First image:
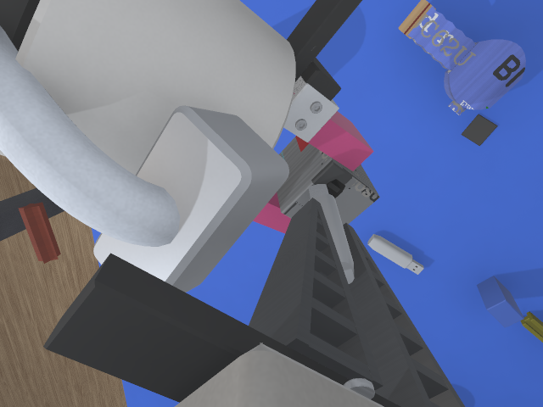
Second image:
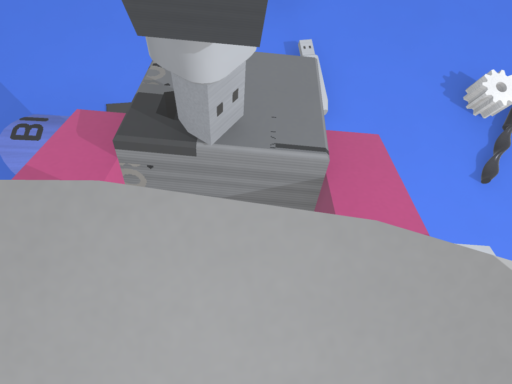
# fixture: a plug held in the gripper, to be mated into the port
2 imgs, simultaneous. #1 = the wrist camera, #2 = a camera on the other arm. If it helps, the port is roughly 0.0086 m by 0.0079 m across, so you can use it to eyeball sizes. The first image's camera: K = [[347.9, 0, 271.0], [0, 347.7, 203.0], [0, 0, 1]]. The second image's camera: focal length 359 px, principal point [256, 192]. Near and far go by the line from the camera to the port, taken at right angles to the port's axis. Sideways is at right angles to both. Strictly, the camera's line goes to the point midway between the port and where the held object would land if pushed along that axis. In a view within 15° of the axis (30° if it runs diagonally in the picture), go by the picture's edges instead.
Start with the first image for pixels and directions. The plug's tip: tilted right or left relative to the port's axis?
right
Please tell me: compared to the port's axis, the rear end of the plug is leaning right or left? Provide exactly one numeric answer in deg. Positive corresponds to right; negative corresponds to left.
-4
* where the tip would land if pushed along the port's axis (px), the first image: [318, 190]
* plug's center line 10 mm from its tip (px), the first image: [322, 204]
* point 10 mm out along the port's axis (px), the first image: [340, 202]
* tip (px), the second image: [208, 120]
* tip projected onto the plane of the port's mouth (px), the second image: [209, 124]
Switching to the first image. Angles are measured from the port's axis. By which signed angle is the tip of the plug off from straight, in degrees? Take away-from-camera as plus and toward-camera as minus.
+7°
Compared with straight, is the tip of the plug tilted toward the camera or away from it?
The tip is tilted 7° away from the camera.
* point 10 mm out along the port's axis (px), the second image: [179, 45]
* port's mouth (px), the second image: [184, 104]
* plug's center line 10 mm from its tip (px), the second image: [205, 65]
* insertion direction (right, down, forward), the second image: [-0.08, 0.67, 0.74]
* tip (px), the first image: [319, 191]
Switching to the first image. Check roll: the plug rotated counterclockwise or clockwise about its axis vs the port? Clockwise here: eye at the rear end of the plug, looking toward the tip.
clockwise
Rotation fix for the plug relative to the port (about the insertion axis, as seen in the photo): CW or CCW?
CCW
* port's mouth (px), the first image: [334, 188]
